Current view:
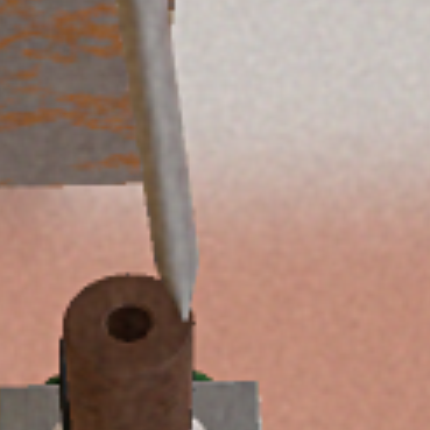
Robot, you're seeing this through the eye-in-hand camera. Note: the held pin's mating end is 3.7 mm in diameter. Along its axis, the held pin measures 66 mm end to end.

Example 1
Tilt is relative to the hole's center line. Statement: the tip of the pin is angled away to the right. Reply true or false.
true

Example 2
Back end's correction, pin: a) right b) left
a

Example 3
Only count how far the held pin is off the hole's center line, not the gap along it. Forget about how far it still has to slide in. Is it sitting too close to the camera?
Yes

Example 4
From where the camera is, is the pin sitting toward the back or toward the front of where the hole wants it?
front

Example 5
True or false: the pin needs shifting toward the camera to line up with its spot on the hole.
False

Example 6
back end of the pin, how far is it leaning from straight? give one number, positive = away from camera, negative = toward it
+17°

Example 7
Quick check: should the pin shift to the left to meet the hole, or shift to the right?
It should shift to the left.

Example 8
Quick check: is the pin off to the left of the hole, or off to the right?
It's off to the right.

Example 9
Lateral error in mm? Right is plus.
4.9 mm
